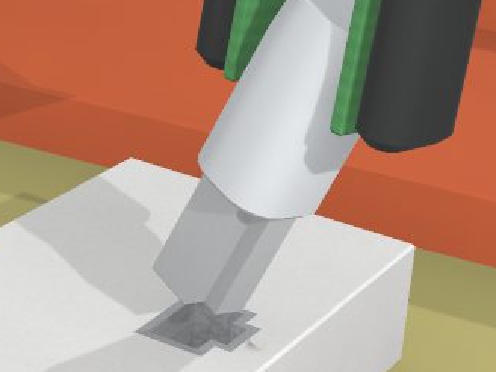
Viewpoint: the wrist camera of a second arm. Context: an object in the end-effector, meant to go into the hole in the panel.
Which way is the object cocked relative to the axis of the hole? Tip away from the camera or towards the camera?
away

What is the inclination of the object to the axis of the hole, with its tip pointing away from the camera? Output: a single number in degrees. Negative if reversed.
7

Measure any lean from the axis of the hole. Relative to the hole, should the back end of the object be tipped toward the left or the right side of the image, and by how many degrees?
Toward the left side, 21 degrees

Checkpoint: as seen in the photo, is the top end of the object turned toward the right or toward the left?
right

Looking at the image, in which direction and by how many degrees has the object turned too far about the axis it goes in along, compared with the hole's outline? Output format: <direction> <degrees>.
clockwise 17

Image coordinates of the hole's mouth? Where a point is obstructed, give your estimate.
(196, 322)

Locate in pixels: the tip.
(200, 282)

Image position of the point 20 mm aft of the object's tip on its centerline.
(274, 152)

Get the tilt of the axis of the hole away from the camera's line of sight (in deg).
63

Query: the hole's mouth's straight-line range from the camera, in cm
21.8 cm

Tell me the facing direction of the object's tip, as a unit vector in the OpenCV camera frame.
[-0.40, 0.84, 0.37]

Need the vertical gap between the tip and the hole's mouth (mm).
5

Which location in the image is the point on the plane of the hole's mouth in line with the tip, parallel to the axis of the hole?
(196, 323)

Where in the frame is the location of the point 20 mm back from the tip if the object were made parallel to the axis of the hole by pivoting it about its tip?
(214, 128)
